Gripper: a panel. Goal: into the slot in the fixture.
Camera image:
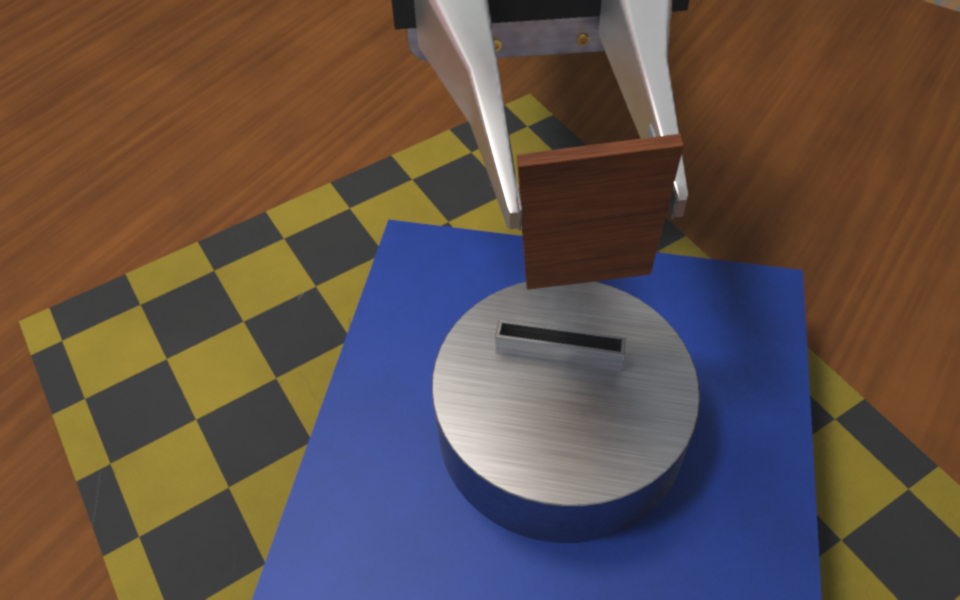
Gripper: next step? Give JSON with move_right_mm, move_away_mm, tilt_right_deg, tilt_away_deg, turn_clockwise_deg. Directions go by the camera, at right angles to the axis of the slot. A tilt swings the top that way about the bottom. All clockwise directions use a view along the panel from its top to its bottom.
{"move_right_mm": -7.3, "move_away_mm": -7.9, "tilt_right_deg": 1, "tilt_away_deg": 14, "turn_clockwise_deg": 16}

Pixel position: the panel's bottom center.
(587, 277)

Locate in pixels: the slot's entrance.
(560, 337)

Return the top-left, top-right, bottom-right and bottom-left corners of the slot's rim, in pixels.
(501, 322), (622, 339), (620, 352), (499, 334)

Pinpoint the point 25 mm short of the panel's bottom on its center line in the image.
(591, 242)

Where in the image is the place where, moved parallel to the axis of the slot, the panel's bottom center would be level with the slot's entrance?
(582, 321)

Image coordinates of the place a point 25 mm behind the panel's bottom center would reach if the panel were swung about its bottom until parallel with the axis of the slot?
(593, 225)
